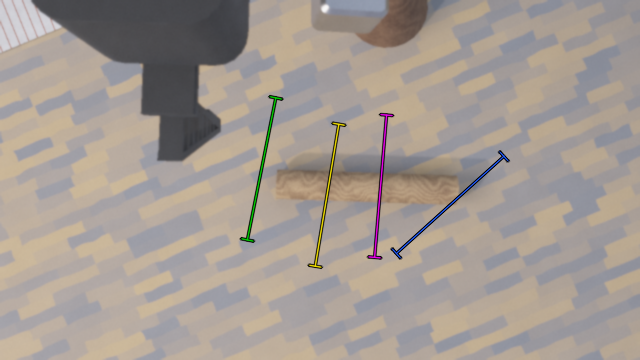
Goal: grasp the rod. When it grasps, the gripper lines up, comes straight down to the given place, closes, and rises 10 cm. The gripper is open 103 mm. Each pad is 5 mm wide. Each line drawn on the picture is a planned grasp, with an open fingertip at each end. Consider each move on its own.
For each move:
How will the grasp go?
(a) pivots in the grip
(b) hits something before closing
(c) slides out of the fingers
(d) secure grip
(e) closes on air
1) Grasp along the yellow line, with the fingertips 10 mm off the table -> d
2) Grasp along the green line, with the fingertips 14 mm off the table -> e
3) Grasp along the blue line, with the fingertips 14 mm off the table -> c
